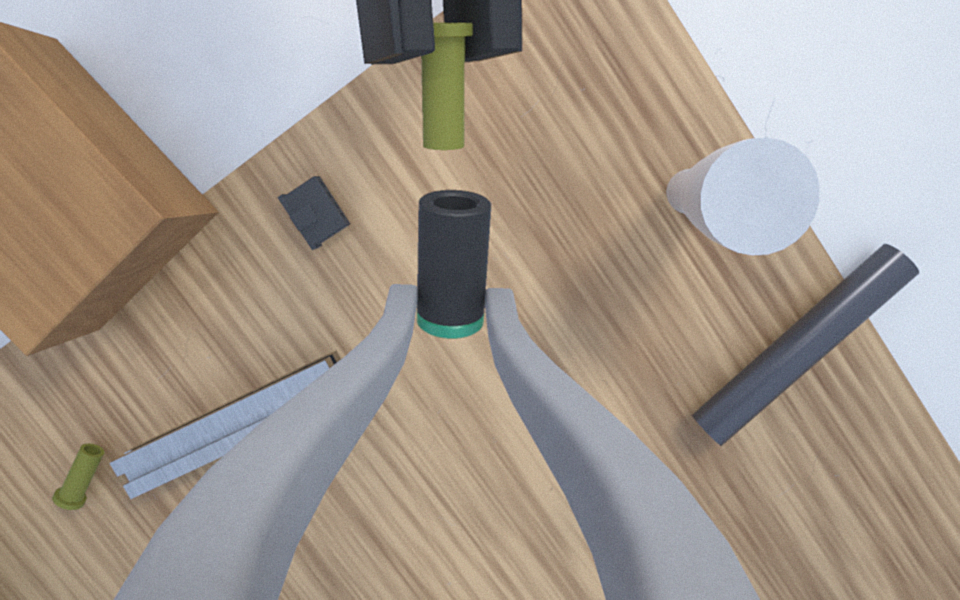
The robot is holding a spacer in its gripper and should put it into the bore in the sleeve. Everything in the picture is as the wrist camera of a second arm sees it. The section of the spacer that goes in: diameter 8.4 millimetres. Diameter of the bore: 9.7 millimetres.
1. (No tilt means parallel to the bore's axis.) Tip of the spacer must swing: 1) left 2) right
1

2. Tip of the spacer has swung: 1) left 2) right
2

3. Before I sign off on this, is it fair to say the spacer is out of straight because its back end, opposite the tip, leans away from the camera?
Yes

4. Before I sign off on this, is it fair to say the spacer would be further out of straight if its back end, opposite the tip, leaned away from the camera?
Yes

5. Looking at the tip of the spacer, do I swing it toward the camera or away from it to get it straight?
Away

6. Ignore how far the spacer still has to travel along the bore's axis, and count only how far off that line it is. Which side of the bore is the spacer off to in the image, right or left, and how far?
Left, 2.8 mm

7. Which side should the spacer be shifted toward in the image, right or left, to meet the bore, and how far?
Right, 2.8 mm

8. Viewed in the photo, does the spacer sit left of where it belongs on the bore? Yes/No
Yes

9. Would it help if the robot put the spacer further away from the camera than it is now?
Yes

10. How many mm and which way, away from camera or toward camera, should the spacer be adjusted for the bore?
3.6 mm away from the camera.
